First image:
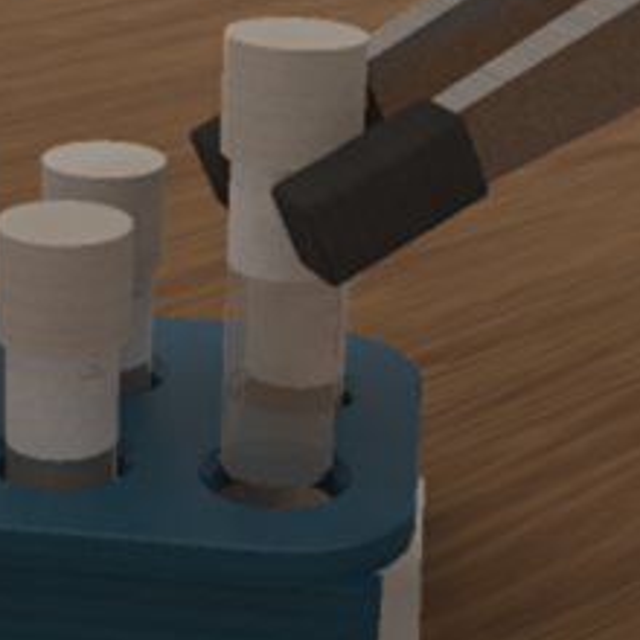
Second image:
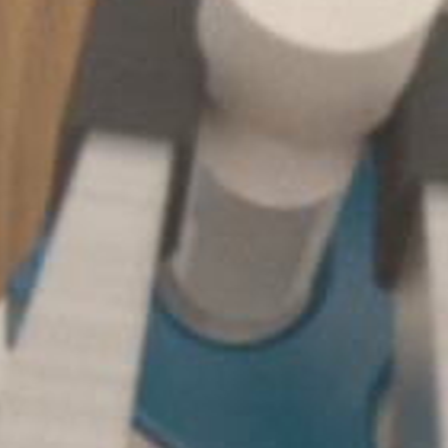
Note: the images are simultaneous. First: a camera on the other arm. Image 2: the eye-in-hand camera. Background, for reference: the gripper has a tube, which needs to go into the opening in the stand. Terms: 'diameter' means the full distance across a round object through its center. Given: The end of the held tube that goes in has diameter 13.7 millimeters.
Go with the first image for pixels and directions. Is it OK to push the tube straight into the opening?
Yes. It's lined up and straight, so guide it straight in.
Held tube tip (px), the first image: (275, 466)
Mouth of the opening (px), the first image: (275, 472)
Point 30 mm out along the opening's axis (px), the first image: (286, 241)
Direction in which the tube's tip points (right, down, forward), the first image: [-0.05, 0.95, 0.29]
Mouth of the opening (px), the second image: (237, 255)
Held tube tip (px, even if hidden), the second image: (242, 256)
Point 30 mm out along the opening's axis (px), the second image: (278, 110)
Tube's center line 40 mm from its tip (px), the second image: (303, 49)
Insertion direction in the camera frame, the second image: [-0.17, 0.56, 0.81]
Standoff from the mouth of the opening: 0.6 mm
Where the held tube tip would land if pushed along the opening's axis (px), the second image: (242, 259)
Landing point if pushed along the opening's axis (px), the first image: (275, 470)
